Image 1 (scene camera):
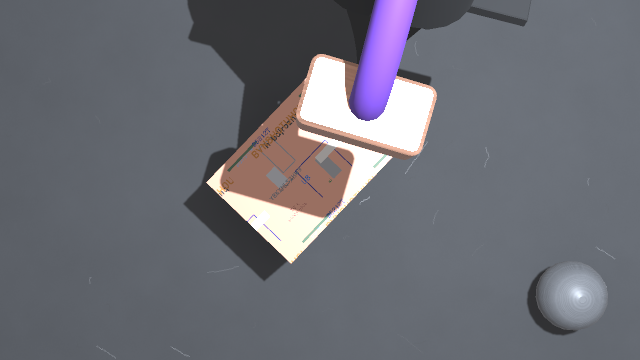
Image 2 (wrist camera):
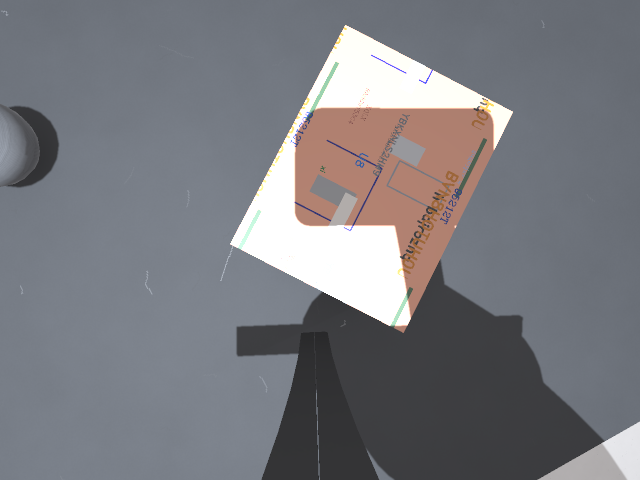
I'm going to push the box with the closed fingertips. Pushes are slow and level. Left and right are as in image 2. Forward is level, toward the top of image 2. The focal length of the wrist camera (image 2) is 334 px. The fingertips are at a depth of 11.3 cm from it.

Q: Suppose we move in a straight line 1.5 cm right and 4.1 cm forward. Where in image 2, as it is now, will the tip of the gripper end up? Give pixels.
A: [358, 217]

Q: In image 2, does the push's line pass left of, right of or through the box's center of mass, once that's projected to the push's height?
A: Through it

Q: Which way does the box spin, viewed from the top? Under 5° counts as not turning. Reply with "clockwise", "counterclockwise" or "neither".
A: neither
